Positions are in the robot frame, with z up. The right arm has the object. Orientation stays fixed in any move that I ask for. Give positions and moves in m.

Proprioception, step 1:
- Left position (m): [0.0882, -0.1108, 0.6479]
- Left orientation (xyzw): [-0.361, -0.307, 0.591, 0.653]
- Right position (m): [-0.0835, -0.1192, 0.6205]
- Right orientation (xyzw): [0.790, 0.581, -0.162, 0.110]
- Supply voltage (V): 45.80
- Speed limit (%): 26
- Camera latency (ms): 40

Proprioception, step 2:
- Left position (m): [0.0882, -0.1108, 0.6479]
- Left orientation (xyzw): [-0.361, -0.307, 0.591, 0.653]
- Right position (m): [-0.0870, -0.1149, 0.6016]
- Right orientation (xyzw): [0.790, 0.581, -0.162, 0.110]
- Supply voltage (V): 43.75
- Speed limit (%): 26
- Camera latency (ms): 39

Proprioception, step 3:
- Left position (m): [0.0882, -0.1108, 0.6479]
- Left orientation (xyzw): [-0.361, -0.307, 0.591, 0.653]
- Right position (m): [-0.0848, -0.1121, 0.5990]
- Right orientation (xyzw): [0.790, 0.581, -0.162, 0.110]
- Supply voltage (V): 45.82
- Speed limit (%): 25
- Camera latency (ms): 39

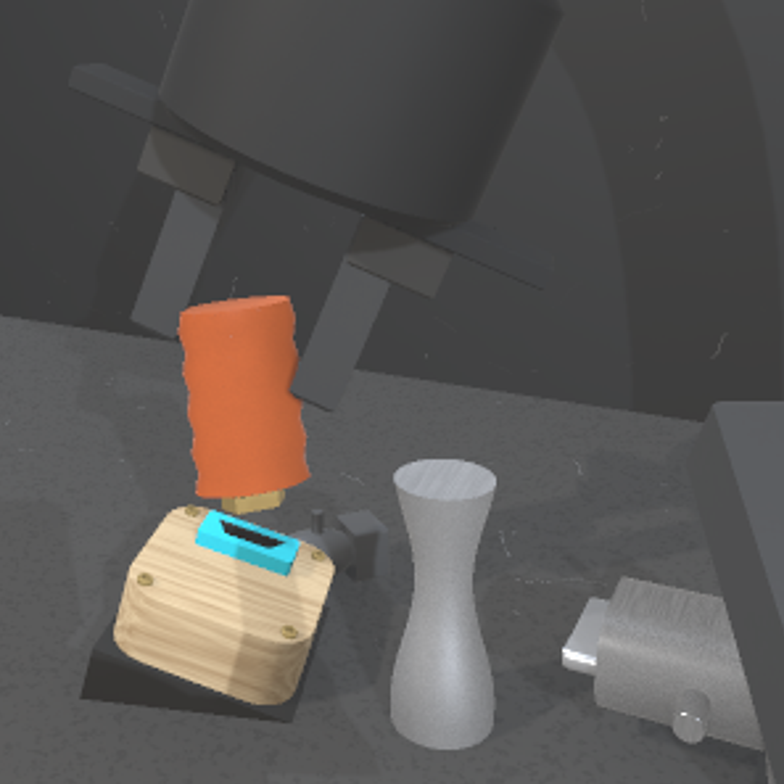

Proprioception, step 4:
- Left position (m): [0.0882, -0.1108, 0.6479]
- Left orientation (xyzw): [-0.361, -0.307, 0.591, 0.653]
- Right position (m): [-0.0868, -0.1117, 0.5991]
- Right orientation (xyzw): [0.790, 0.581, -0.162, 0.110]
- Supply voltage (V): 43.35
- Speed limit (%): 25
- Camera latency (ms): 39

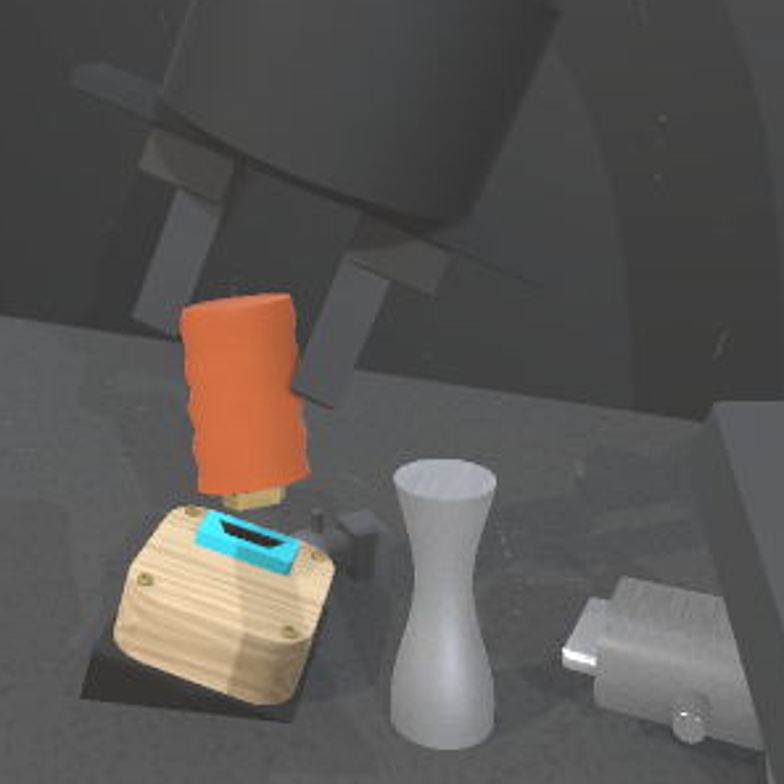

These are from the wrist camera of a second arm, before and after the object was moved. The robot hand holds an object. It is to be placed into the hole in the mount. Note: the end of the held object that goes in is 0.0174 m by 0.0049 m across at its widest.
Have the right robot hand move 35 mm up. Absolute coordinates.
[-0.0868, -0.1117, 0.6341]
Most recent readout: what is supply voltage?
43.35 V
